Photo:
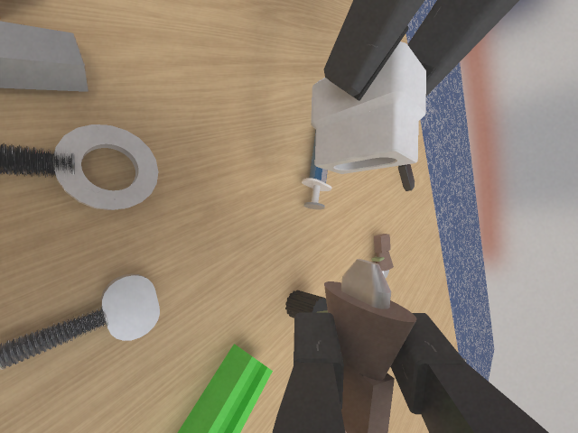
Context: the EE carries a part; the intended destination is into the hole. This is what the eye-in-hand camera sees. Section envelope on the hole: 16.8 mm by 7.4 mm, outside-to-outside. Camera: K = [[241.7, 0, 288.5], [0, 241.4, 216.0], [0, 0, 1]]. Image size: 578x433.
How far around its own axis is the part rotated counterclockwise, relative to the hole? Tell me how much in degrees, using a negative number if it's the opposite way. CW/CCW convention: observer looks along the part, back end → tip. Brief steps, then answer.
Across its tip, its midline runs from (358, 258) to (377, 264)
Matched to the hole, that would run from (356, 258) to (379, 264)
So it's rolled about 15° counterclockwise
So: 15

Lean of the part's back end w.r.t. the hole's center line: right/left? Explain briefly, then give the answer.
Tip at (367, 261)
30 mm back along its center line: (353, 375)
If it were straight, that would be at (364, 379)
The difference has a component of 10.8 px left
At about 4.13 px/mm, that's 10.8 / 4.13 = 2.6 mm
Its back end leans asin(2.6 / 30) = 5° that way, so its tip points right
So: left

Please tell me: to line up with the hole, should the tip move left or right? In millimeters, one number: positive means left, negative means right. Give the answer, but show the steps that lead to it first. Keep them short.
Tip at (367, 261), hole at (363, 164)
Gap along the axis ≈ 25.6 mm
Pushed straight in, it lands at (370, 164)
Its miss has a component of 6.9 px right
Scale that way ≈ 3.96 px/mm
Offset = 6.9 / 3.96 = 1.7 mm
So: 1.7

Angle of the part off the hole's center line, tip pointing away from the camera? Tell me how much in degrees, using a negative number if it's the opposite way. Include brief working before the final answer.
Tip at (367, 261)
30 mm back along its center line: (353, 375)
If it were straight, that would be at (364, 379)
The difference has a component of 1.4 px away from the camera
At about 2.29 px/mm, that's 1.4 / 2.29 = 0.6 mm
Its back end leans asin(0.6 / 30) = 1° that way, so its tip points towards the camera
So: -1

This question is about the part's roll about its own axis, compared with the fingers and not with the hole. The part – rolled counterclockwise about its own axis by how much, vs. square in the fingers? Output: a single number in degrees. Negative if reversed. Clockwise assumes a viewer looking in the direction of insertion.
-31
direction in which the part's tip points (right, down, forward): [0.11, -0.99, -0.01]
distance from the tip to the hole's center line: 1.8 mm
